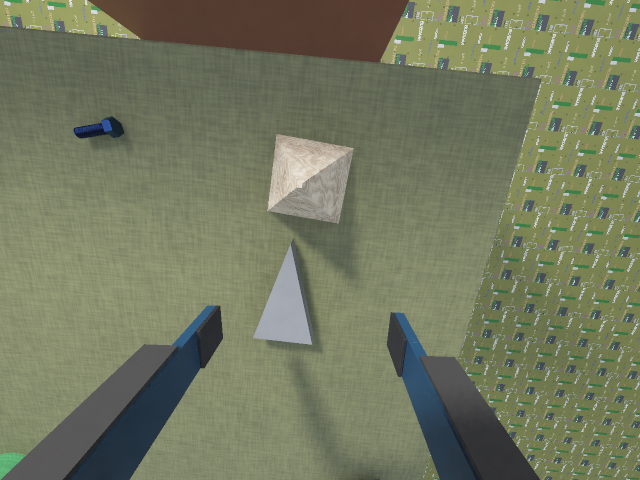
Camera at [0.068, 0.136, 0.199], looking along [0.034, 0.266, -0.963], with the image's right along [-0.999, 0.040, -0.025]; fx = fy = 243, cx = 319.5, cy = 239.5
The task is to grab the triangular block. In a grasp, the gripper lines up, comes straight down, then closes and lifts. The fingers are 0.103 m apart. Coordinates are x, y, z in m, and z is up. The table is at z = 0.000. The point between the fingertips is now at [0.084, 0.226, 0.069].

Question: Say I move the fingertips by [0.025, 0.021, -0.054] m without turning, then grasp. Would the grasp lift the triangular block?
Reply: Yes
